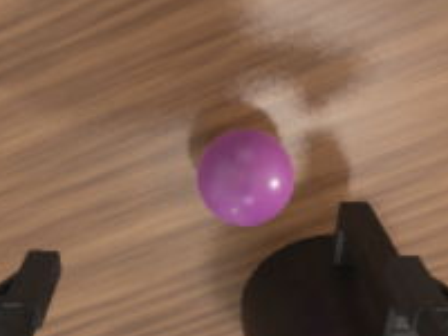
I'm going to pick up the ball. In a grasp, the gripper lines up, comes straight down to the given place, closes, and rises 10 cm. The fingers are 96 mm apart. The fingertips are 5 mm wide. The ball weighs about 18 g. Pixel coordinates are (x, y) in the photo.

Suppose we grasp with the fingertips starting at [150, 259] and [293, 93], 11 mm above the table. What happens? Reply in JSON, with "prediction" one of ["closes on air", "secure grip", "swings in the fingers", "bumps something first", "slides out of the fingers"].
{"prediction": "secure grip"}
